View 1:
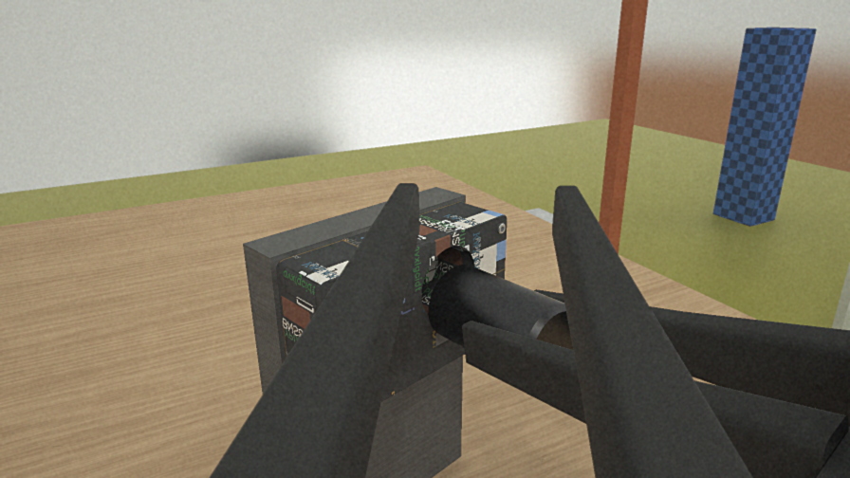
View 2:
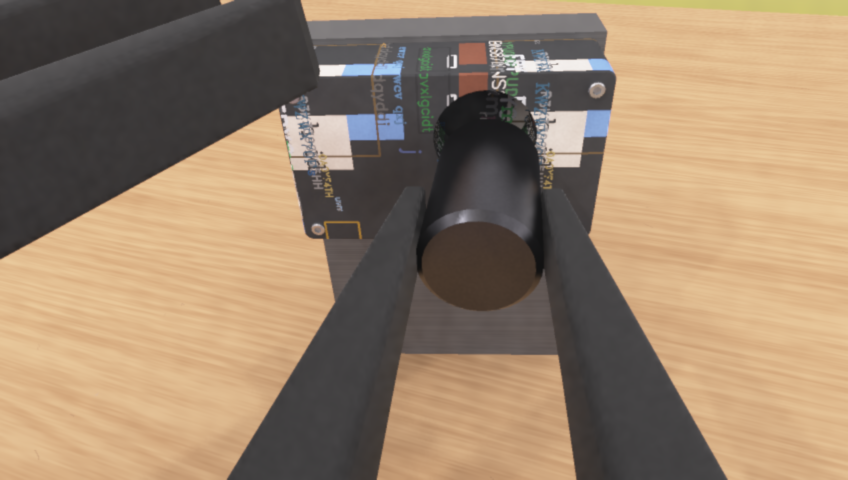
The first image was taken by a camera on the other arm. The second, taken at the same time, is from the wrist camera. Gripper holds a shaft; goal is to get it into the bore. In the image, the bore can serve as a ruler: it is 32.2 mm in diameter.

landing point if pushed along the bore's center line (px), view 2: [488, 160]
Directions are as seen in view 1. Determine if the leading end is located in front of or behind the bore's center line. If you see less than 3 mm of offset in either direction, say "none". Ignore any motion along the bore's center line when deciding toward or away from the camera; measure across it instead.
behind
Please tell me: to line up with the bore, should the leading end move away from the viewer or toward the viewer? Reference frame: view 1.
toward
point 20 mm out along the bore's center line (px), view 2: [487, 172]
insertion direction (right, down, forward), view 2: [0.05, -0.61, 0.79]
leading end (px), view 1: [454, 299]
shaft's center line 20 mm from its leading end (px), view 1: [487, 315]
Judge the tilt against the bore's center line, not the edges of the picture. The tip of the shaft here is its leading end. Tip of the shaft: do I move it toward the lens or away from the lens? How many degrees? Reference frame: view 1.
Toward the lens, 6°
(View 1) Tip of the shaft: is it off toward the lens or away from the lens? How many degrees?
Away from the lens, 6°
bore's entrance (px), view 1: [449, 282]
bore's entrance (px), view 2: [484, 138]
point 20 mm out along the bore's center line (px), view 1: [486, 298]
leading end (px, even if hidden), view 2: [488, 162]
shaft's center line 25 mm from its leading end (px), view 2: [484, 204]
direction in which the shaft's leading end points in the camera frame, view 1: [-0.63, -0.24, 0.74]
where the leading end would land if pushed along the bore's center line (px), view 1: [451, 298]
